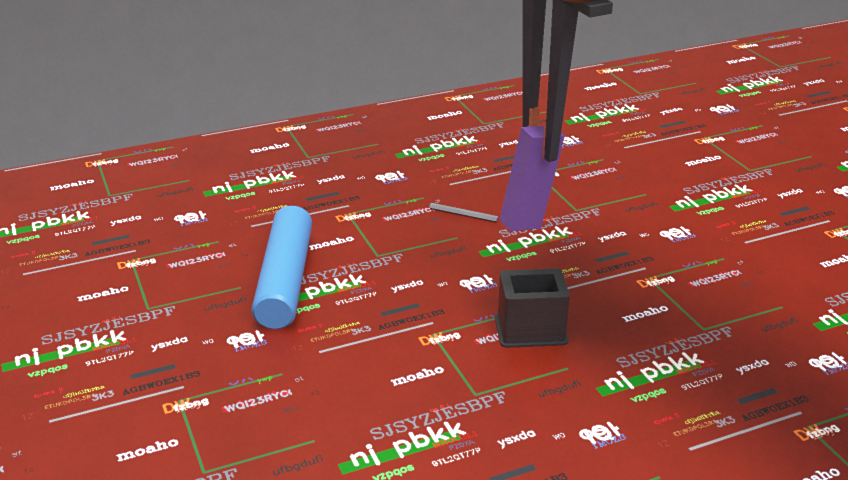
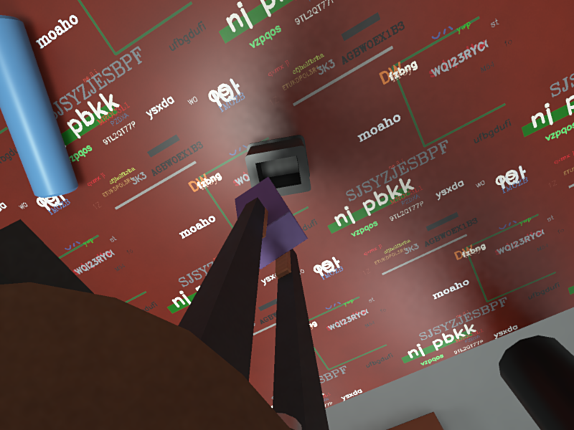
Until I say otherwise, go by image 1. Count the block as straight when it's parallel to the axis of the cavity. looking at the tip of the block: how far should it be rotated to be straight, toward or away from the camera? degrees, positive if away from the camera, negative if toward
+3.1°
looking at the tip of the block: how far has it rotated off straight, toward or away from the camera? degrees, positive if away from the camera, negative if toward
-3.1°
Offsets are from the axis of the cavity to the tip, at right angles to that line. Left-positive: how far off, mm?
10.7 mm
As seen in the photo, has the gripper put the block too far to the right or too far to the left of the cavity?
It has put it too far to the left.
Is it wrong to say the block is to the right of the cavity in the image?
Yes
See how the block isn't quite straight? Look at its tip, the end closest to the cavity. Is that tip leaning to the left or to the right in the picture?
Left
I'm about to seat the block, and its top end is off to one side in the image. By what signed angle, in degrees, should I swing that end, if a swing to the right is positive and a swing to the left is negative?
-9.3°
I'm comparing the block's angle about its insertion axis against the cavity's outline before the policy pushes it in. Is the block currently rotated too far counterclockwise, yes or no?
Yes.
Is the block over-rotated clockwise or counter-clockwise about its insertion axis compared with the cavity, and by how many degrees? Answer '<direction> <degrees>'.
counter-clockwise 21.6
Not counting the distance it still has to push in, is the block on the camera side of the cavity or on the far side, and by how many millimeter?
On the camera side, 2.2 mm.
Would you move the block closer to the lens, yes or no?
No
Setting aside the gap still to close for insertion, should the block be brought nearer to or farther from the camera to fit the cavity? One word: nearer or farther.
farther
